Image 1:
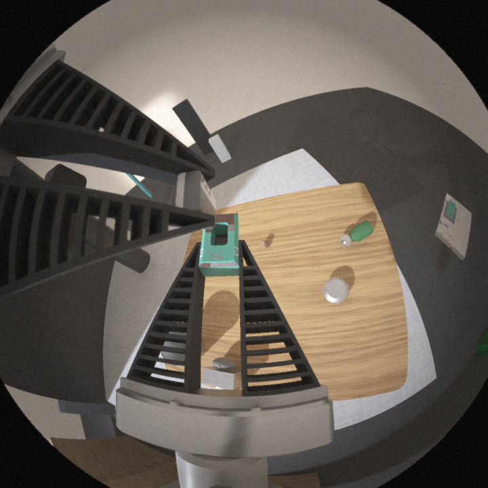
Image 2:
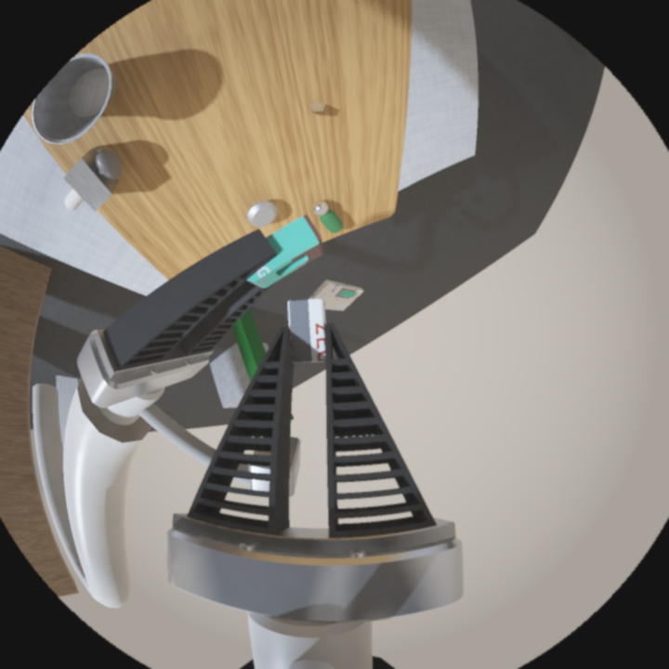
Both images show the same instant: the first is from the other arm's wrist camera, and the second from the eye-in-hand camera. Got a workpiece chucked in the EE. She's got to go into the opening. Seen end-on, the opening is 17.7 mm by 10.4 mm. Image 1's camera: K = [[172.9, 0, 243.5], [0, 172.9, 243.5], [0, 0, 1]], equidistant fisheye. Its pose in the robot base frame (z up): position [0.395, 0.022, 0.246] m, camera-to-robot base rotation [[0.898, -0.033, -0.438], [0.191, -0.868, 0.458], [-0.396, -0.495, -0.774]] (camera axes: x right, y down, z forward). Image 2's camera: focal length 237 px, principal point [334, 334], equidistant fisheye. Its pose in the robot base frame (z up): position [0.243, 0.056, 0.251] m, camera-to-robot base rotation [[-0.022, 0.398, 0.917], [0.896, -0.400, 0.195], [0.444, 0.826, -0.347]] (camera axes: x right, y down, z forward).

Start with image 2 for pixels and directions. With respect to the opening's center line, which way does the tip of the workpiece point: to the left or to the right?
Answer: Right

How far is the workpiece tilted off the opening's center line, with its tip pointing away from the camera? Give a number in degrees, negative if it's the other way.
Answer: 0.0

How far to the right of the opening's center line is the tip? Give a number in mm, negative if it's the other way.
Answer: -2.2

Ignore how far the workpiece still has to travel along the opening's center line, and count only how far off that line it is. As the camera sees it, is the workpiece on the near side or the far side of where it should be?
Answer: the near side

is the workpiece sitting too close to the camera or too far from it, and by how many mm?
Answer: too close to the camera, 3.7 mm
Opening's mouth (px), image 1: [219, 233]
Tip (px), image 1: [206, 213]
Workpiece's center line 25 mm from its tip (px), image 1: [191, 194]
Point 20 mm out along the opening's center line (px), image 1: [214, 210]
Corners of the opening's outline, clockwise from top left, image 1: [212, 223], [228, 222], [227, 244], [210, 245]
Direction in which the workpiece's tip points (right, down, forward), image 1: [0.04, 0.14, 0.99]
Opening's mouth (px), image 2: [292, 265]
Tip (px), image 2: [306, 300]
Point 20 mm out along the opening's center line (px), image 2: [311, 299]
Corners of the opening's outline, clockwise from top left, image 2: [274, 272], [305, 254], [308, 259], [279, 276]
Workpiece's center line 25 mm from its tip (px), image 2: [309, 352]
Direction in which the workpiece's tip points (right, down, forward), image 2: [-0.06, -1.00, -0.01]
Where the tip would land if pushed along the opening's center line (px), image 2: [287, 265]
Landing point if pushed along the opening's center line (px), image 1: [213, 236]
